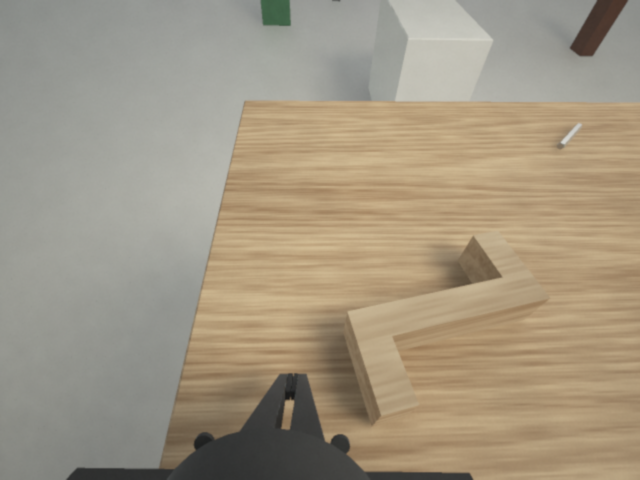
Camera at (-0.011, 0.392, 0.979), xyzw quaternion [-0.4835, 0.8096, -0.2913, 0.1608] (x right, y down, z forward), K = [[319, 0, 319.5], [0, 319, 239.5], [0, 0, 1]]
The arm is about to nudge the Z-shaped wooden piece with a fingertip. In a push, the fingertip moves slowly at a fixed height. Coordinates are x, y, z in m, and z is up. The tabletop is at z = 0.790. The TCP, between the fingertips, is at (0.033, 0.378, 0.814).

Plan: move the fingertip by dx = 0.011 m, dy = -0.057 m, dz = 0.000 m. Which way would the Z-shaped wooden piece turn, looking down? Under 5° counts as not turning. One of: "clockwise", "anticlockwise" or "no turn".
clockwise

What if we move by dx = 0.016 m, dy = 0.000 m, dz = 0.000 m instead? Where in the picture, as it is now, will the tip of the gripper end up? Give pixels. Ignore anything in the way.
(280, 349)

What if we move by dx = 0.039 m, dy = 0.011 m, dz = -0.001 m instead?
(244, 321)
